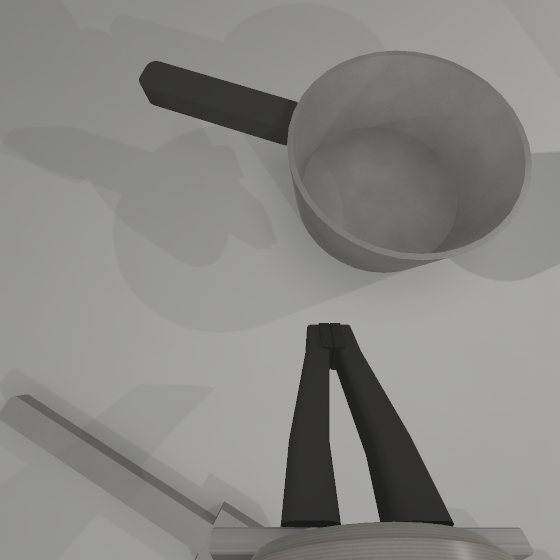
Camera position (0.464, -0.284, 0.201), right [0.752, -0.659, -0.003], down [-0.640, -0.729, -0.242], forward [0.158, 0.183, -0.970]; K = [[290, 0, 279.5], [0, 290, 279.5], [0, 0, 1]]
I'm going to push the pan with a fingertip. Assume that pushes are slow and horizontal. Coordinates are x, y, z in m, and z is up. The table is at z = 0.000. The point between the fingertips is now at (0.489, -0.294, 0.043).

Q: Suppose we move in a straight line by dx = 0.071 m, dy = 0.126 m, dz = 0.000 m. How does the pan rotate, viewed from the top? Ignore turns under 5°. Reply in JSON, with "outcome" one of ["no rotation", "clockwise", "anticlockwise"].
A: {"outcome": "clockwise"}

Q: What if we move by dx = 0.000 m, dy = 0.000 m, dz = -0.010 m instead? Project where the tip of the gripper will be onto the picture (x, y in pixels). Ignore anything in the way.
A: (325, 335)
